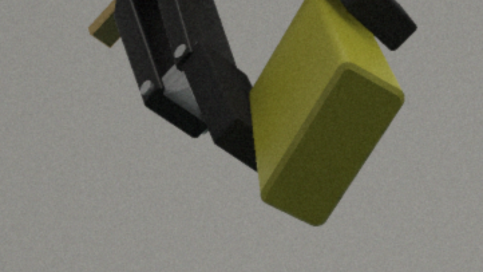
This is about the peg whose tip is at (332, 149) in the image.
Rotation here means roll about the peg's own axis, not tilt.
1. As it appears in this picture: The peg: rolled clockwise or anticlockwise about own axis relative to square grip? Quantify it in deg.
Anticlockwise, 14 degrees

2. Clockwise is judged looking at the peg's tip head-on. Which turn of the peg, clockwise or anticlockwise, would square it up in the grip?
Clockwise
